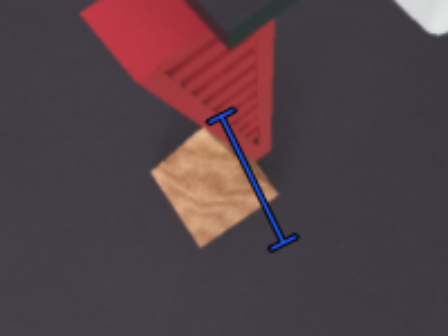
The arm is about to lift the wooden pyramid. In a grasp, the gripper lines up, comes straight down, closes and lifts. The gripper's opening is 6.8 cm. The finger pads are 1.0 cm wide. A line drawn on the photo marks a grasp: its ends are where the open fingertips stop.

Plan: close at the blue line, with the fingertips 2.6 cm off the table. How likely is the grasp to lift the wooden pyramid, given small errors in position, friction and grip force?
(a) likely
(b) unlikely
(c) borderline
a
